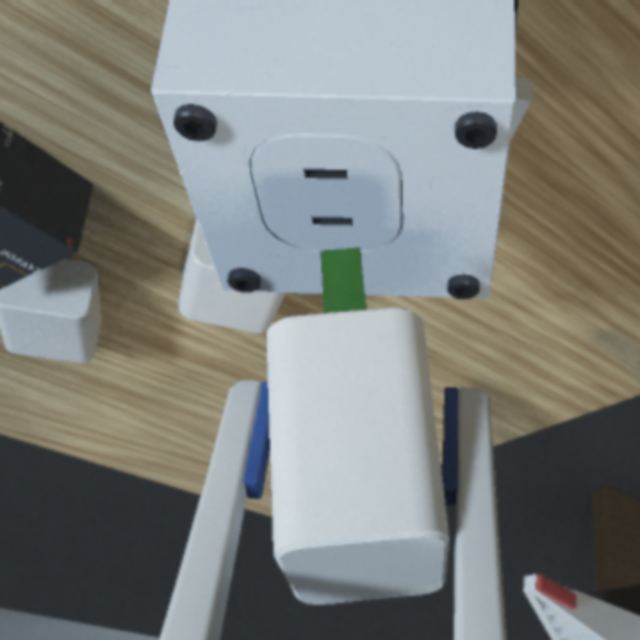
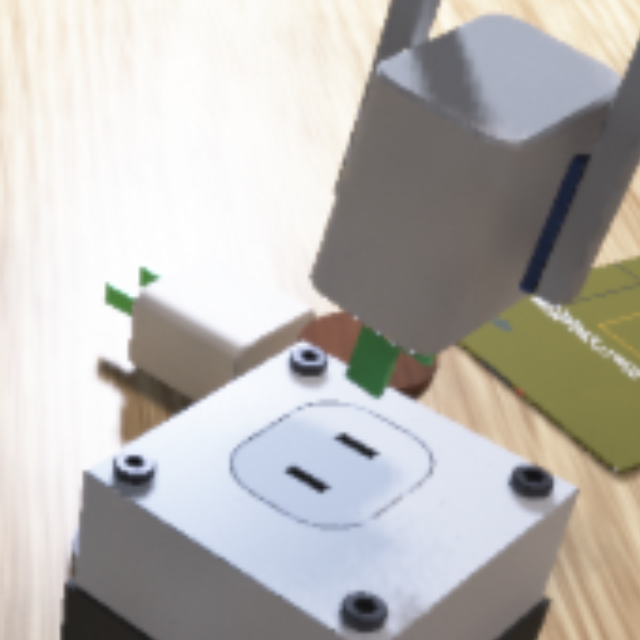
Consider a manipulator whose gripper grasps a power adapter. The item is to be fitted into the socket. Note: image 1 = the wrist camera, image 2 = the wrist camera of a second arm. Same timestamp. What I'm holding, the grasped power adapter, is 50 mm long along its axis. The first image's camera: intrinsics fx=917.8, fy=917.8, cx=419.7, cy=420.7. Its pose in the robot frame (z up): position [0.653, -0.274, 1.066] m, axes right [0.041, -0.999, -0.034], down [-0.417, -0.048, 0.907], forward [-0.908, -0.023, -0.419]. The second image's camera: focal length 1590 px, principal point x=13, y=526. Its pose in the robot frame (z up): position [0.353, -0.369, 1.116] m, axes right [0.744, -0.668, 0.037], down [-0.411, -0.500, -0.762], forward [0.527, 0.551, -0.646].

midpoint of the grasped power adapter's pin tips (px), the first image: x=343, y=273
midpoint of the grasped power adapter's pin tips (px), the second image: x=387, y=371
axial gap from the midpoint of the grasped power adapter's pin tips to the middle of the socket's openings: 18 mm
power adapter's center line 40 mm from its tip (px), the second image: x=478, y=139
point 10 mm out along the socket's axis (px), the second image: x=343, y=410

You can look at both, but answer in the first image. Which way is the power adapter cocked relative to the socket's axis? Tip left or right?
left
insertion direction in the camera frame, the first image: [0.03, -0.91, 0.42]
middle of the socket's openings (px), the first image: x=329, y=198
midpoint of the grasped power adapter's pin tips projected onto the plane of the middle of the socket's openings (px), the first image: x=351, y=185

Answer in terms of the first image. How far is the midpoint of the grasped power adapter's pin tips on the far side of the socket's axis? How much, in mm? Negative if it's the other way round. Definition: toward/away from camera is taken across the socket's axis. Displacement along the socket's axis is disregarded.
-4
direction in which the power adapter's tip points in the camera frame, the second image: [-0.13, 0.69, 0.71]
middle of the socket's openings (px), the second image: x=332, y=462
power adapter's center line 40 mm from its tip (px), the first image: x=362, y=507

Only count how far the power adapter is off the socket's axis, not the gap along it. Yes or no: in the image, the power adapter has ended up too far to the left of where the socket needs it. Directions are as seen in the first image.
No

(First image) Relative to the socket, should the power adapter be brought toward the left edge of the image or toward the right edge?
It should be brought toward the left edge.
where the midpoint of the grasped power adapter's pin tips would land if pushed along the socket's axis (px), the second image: x=366, y=464

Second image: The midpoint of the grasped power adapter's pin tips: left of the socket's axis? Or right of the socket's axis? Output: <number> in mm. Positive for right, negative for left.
5

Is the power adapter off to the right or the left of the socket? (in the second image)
It's off to the right.

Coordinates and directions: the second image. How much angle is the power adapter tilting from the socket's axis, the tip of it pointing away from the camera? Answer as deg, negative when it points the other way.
4
